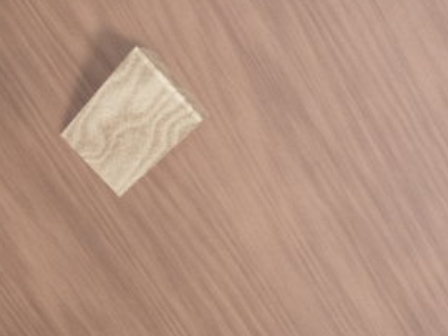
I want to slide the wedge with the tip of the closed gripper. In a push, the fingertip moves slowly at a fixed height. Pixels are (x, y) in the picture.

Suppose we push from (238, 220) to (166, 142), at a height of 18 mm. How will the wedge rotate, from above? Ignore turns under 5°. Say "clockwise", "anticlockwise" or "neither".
neither
